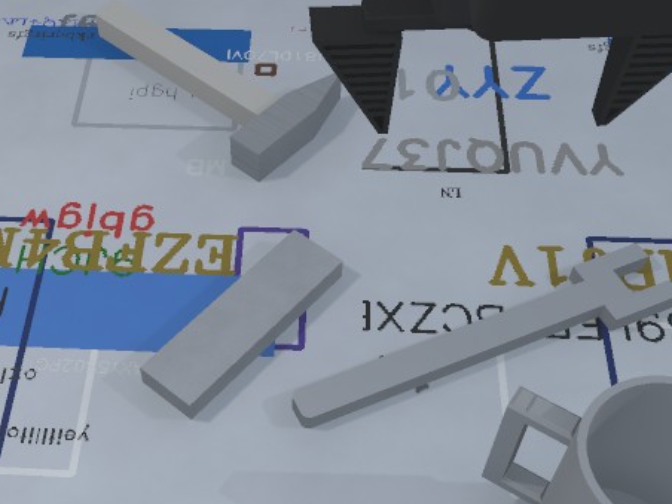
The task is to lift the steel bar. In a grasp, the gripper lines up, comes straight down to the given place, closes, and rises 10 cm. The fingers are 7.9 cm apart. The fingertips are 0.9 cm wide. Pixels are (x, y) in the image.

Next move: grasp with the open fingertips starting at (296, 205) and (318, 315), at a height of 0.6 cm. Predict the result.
It slips out as the fingers close.
